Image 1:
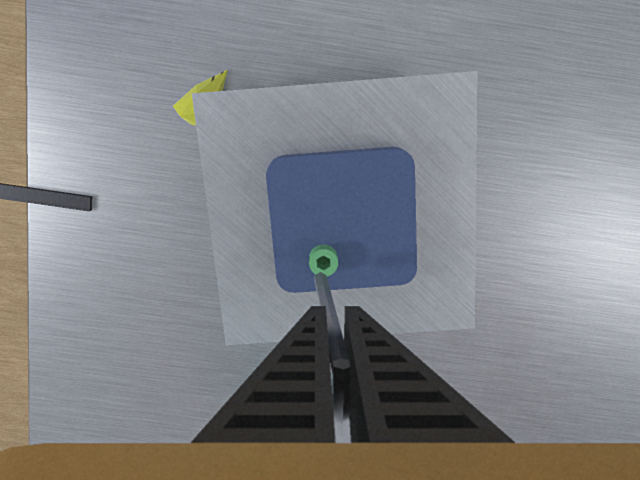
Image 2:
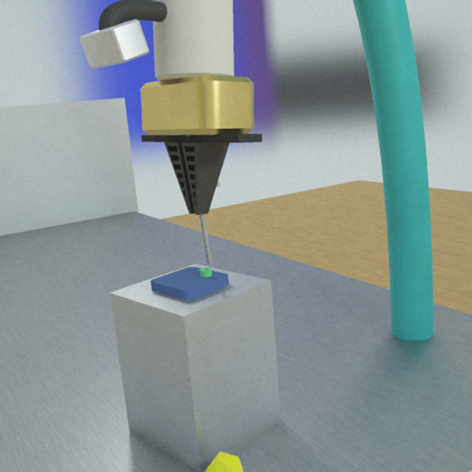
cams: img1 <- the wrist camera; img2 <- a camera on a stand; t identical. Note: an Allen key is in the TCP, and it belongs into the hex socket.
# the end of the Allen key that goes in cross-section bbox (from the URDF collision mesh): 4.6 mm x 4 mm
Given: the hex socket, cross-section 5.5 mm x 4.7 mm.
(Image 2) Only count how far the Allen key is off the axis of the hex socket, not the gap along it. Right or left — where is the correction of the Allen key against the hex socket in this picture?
Left

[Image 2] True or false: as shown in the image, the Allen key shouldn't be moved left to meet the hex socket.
False

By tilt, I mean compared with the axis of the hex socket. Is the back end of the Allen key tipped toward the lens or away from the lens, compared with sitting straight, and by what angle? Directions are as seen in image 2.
Away from the lens, 2°

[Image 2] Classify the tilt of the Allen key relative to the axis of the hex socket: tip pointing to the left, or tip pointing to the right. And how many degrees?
right, 4 deg

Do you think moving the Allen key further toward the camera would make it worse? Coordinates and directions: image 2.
No

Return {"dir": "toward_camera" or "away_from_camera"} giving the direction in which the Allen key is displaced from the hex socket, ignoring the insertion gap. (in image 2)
{"dir": "away_from_camera"}

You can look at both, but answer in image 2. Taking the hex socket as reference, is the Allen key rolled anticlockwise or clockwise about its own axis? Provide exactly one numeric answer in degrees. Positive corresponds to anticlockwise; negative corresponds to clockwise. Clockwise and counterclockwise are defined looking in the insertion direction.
-4
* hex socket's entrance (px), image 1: x=323, y=263
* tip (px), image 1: x=320, y=278
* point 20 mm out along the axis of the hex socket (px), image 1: x=324, y=284
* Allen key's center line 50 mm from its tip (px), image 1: x=335, y=345
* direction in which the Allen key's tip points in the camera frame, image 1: [-0.06, -0.23, 0.97]
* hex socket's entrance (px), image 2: x=205, y=269
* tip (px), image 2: x=209, y=263
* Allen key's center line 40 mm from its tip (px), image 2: x=201, y=216
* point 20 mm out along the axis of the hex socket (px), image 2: x=203, y=246
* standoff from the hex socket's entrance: 0.0045 m
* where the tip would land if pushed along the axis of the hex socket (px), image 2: x=210, y=268
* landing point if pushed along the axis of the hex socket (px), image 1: x=320, y=273
